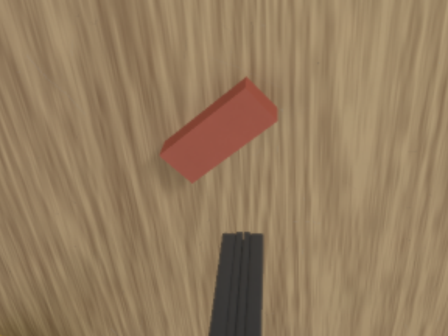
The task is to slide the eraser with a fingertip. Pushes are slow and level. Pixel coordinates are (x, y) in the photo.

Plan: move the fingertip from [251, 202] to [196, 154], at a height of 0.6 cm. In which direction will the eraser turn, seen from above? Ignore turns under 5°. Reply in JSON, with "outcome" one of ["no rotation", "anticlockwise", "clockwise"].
{"outcome": "clockwise"}
